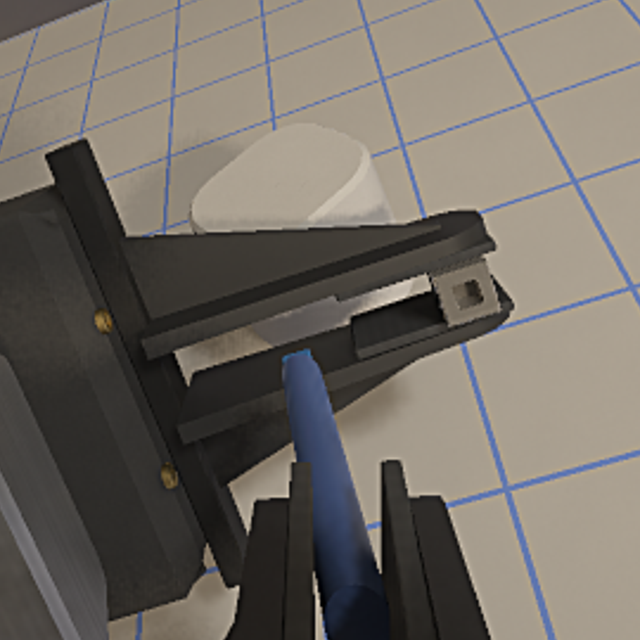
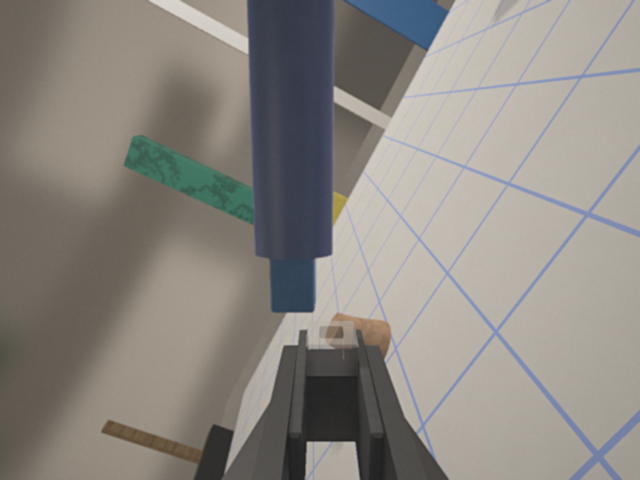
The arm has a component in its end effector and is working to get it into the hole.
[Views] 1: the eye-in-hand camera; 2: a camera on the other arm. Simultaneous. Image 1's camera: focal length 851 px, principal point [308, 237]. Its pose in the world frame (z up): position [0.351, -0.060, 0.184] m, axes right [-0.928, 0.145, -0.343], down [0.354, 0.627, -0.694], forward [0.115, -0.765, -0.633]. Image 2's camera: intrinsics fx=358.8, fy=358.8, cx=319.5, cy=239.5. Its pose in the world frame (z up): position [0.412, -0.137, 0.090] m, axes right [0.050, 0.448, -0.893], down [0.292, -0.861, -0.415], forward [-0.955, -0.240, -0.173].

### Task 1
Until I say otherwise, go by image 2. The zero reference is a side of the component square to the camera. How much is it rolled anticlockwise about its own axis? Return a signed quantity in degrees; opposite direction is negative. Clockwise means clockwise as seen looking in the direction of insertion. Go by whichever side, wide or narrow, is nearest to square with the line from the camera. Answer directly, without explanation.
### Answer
-6
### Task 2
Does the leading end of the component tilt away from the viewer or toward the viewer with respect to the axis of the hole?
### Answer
toward
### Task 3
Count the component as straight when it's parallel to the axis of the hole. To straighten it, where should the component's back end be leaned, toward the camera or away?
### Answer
It should be leaned toward the camera.
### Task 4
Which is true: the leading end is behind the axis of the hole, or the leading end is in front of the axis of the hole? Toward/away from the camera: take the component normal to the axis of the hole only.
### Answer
in front
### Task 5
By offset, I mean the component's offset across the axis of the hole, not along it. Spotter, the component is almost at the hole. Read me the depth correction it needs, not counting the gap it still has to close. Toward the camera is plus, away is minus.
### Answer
-30.9 mm
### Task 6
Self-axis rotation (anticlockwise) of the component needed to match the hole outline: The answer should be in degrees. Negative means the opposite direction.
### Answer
2
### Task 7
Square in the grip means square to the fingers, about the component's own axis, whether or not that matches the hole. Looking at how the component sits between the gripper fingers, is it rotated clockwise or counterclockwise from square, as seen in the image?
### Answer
Counterclockwise
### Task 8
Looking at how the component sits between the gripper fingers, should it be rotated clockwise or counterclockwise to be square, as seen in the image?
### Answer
Clockwise
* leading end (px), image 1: [299, 365]
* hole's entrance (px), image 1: [467, 294]
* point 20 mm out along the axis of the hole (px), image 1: [489, 333]
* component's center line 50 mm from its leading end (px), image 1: [338, 534]
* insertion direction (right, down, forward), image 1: [0.01, -0.24, 0.97]
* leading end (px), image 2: [294, 305]
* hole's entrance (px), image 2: [331, 332]
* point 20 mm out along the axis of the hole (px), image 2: [332, 240]
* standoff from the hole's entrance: 21.3 mm
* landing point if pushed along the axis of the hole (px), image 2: [297, 459]
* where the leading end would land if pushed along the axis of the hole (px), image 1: [301, 320]
